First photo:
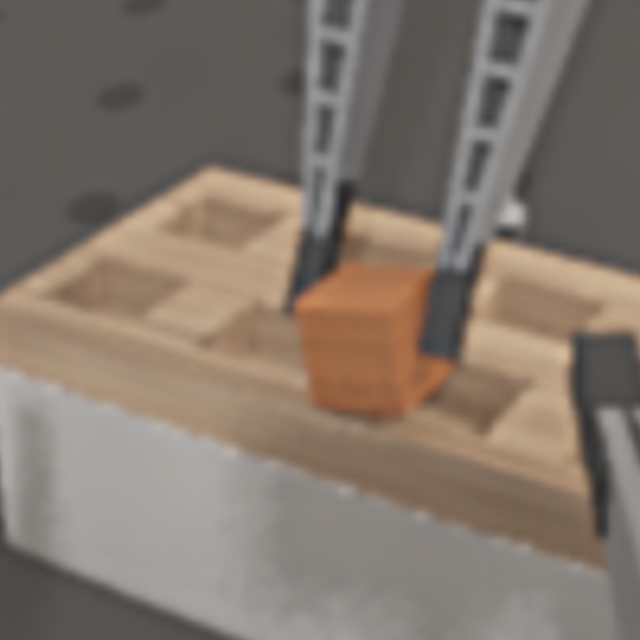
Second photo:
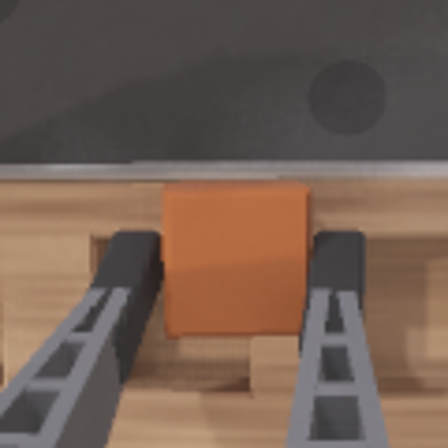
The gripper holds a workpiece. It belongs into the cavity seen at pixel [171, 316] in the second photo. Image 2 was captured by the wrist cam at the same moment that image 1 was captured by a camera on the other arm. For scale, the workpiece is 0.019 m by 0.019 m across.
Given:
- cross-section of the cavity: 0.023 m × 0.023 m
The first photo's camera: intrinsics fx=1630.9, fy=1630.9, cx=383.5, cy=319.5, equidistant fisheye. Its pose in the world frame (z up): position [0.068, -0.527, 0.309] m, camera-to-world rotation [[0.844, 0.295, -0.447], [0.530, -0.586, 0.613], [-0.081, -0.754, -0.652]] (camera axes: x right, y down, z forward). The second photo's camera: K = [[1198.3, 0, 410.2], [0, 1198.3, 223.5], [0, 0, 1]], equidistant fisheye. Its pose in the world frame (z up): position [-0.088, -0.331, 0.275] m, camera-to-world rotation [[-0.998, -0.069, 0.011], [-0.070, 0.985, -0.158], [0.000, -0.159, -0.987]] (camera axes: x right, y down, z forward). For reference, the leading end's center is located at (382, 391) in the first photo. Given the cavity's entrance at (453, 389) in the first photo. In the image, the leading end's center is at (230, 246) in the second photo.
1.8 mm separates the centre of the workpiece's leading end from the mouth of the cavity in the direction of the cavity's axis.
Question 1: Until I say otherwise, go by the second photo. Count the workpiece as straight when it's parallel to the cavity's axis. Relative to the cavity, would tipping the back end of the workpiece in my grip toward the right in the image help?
No
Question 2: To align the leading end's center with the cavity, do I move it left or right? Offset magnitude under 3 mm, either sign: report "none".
Left
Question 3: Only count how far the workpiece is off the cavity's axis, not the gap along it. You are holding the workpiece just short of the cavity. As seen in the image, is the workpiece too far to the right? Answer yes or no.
Yes
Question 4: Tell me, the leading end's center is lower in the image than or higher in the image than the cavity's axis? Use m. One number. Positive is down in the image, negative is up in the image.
-0.0105
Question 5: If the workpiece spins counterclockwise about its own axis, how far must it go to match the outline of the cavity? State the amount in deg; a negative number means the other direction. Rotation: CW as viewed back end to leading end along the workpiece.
0.0
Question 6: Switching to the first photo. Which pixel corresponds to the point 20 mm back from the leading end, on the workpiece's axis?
(367, 290)
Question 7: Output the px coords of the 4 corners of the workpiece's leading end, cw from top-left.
(318, 407), (364, 367), (445, 376), (402, 418)
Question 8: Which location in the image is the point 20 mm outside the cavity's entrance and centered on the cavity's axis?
(459, 293)
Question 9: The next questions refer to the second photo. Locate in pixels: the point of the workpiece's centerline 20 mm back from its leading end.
(237, 263)
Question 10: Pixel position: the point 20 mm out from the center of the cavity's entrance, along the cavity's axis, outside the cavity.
(142, 341)
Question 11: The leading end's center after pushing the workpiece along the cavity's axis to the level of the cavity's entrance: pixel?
(232, 245)
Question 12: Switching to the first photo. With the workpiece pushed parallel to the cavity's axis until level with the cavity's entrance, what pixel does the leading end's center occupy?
(382, 400)
